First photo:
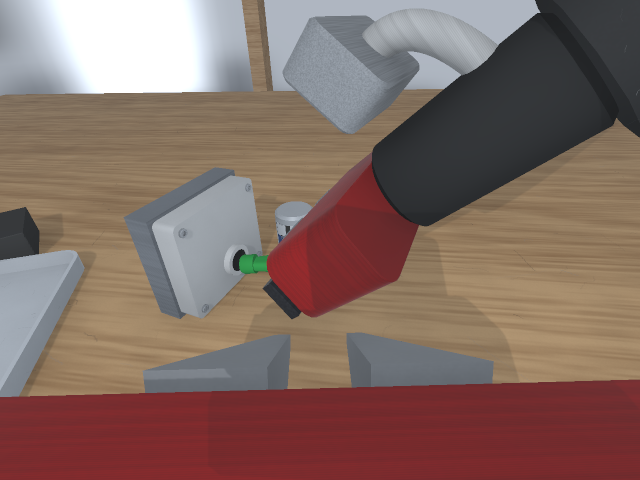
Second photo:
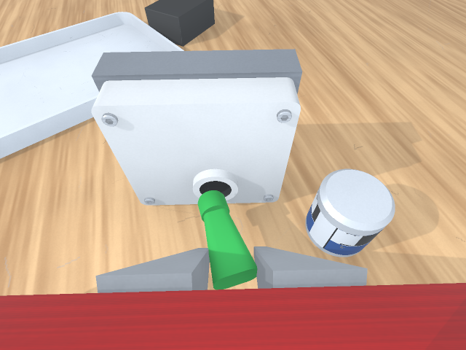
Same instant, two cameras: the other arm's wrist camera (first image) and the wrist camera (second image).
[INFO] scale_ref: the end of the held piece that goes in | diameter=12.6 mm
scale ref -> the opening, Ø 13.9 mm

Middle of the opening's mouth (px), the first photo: [239, 260]
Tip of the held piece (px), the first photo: [242, 264]
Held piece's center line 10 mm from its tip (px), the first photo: [257, 263]
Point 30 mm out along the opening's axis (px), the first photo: [279, 270]
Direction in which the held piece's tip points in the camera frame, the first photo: [-0.98, 0.05, 0.19]
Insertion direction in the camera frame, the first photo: [-0.92, -0.19, 0.36]
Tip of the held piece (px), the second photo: [210, 198]
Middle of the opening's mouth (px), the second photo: [215, 190]
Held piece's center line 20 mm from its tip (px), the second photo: [222, 235]
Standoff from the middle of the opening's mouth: 4.0 mm
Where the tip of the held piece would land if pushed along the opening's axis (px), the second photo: [210, 191]
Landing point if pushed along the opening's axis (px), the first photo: [237, 263]
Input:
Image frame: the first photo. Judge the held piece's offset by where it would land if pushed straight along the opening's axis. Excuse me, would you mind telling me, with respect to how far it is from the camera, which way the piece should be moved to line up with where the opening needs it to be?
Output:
Farther from the camera
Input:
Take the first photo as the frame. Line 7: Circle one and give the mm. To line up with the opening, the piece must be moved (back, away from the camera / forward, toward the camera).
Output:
Back, away from the camera, 1.2 mm
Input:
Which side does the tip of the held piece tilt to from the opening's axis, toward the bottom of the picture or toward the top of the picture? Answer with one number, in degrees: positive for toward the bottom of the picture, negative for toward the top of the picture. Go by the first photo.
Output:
16
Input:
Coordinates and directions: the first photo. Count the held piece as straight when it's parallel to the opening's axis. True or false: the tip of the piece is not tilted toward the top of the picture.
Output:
True
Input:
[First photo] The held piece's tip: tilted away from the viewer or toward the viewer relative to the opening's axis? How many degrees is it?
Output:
8 degrees toward
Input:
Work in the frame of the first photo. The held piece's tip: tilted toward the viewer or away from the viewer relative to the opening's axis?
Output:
Toward
